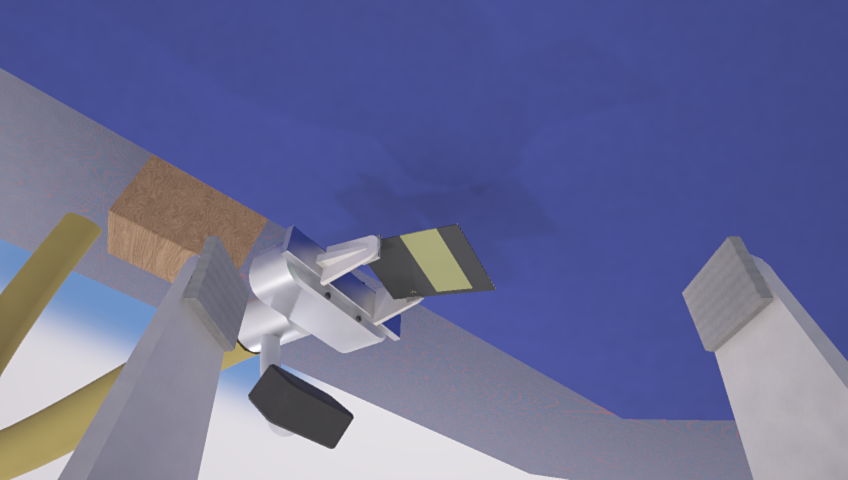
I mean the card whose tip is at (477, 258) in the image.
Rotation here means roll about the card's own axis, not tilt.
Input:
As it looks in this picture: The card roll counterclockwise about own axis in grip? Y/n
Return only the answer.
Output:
no
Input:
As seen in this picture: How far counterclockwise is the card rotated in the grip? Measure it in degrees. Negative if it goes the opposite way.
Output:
-14.5
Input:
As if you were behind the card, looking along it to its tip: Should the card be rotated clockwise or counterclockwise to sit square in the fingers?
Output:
clockwise
